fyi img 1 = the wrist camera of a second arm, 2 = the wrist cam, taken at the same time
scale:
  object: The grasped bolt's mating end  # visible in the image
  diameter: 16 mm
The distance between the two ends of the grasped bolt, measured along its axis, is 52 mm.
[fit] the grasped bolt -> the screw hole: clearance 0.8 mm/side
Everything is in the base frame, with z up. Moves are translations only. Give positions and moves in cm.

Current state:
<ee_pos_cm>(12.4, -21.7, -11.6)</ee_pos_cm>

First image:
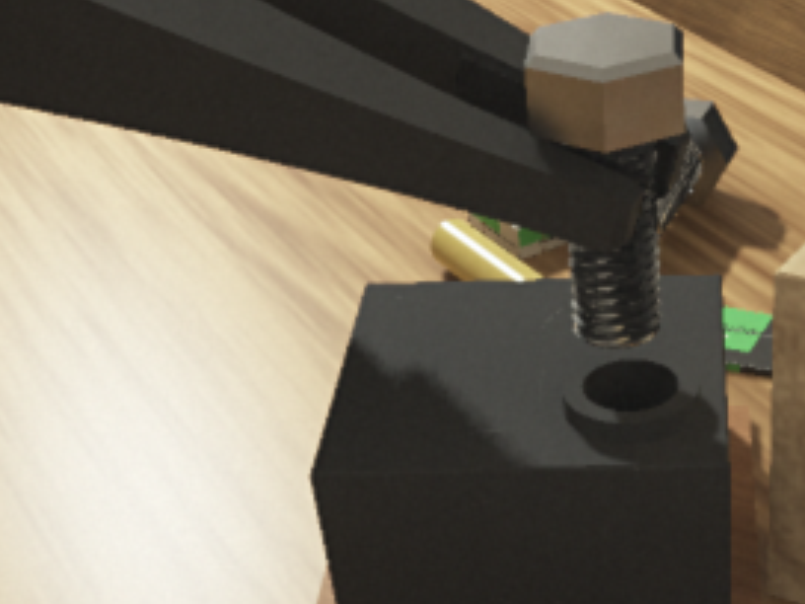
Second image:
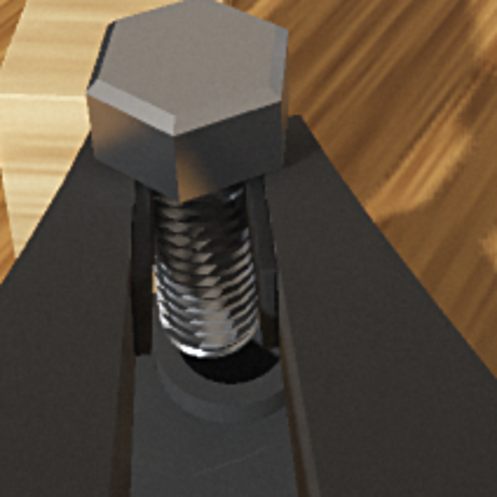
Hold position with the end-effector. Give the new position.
(12.4, -21.7, -11.6)
